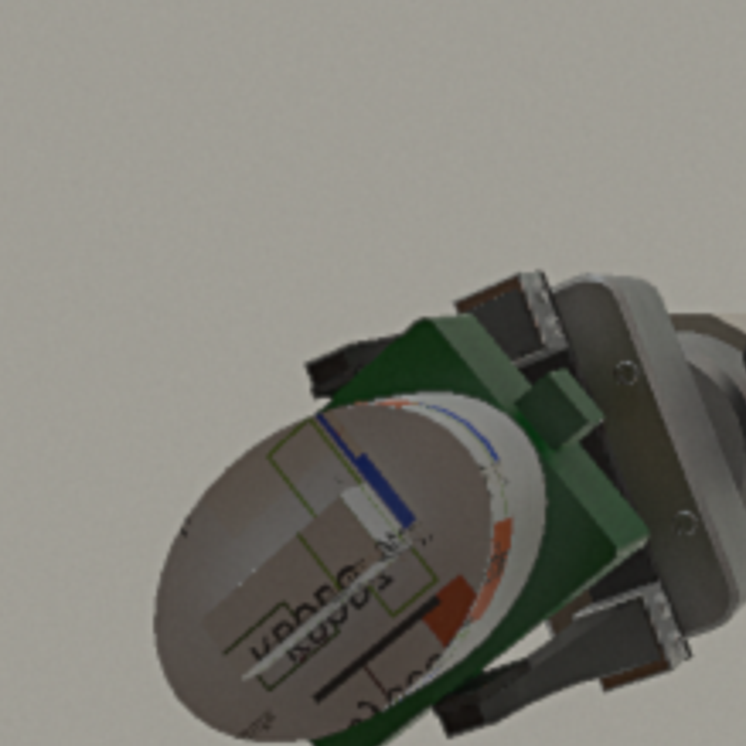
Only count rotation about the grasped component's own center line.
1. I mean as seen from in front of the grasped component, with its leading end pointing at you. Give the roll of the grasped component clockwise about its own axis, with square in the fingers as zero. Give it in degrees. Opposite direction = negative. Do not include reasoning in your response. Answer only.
-18
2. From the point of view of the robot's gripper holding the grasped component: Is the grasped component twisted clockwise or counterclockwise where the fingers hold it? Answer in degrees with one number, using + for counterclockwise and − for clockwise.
-18
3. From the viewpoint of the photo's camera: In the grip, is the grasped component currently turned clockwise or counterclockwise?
Counterclockwise
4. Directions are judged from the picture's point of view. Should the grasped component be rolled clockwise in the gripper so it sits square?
Yes
